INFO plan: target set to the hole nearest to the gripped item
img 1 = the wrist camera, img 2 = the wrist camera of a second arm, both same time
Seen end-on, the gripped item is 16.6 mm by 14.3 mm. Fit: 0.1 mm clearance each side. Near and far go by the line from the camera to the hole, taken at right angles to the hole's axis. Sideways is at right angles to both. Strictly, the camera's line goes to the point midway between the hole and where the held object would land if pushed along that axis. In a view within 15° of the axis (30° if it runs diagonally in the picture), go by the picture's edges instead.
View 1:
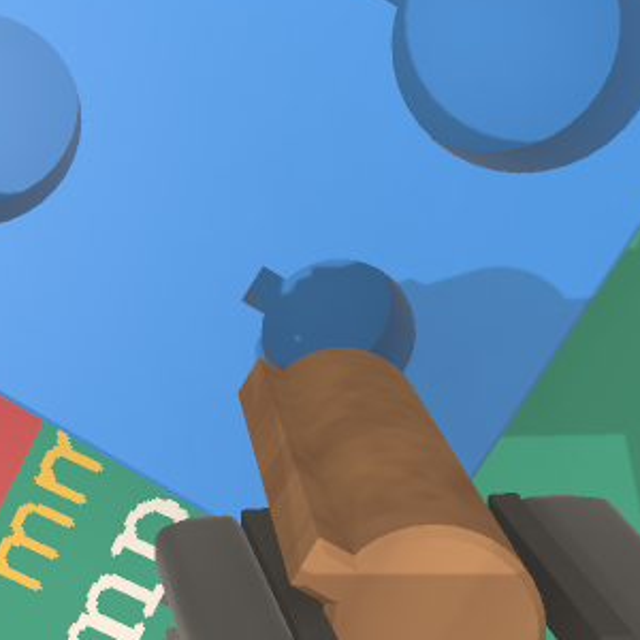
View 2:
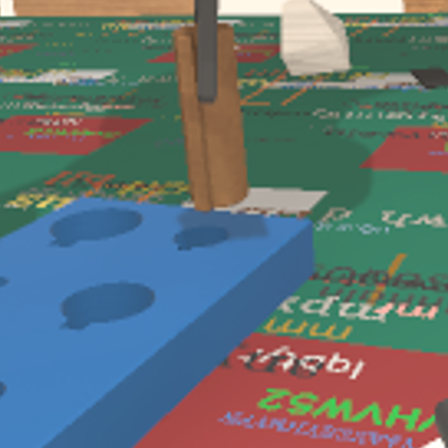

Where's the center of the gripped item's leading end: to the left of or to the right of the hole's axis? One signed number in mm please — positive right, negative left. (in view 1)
-4.0
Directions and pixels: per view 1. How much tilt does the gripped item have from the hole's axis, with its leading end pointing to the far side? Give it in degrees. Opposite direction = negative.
2
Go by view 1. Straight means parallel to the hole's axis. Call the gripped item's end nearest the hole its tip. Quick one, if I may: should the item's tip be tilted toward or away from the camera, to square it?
Toward
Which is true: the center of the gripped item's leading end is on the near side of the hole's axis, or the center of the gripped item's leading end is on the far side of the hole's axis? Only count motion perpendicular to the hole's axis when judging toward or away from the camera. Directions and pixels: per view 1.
Far side
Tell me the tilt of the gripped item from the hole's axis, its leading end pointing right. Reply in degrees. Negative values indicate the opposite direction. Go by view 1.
2
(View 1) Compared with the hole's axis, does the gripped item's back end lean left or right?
Left
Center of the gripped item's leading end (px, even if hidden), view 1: (340, 423)
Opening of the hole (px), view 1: (338, 333)
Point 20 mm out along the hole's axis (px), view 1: (382, 401)
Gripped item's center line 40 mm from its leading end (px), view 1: (427, 618)
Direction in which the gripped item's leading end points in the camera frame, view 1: [0.07, -0.13, 0.99]
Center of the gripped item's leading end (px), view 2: (220, 198)
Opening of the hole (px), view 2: (201, 236)
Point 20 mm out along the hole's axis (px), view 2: (194, 159)
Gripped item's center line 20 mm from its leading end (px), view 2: (212, 120)
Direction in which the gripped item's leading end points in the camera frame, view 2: [0.07, 0.94, 0.32]
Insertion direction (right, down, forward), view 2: [0.06, 0.96, 0.29]
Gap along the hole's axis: 10.0 mm
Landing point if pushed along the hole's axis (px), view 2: (223, 236)
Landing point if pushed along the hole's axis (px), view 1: (321, 388)
